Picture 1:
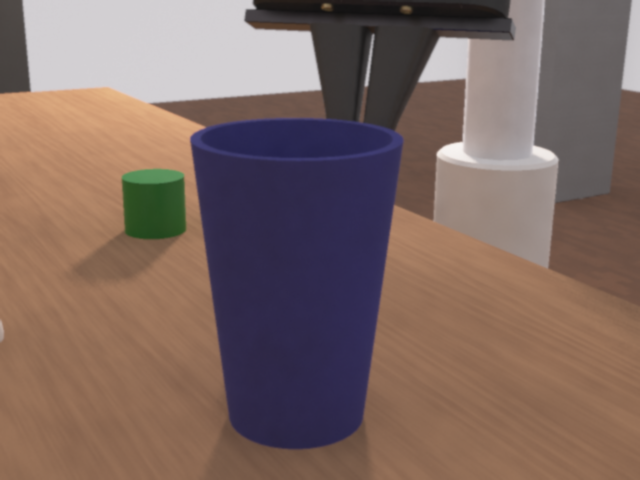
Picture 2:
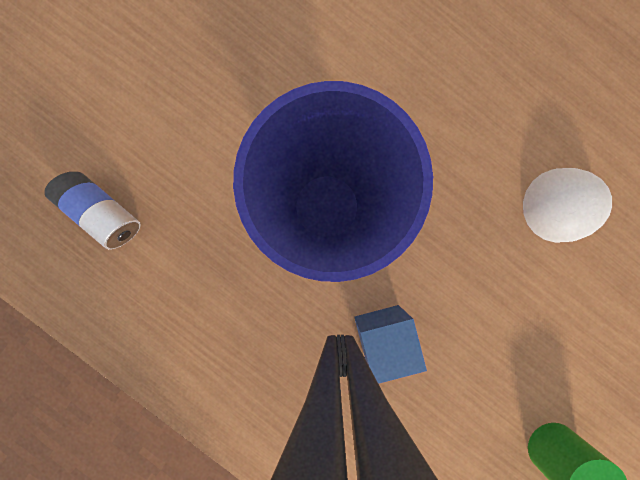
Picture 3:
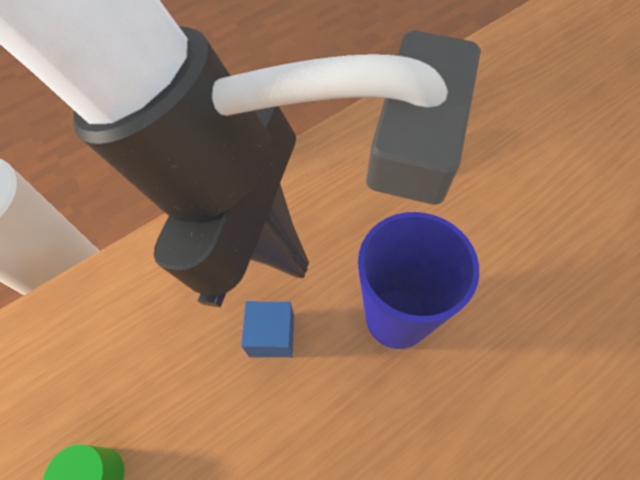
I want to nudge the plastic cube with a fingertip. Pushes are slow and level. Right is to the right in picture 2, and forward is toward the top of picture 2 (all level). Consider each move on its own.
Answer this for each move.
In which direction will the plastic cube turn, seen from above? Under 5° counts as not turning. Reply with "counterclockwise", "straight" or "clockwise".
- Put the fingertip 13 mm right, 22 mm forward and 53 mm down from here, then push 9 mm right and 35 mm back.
counterclockwise
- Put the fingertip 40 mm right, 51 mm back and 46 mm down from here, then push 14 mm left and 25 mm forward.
clockwise
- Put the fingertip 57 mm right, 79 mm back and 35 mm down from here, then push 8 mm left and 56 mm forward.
counterclockwise
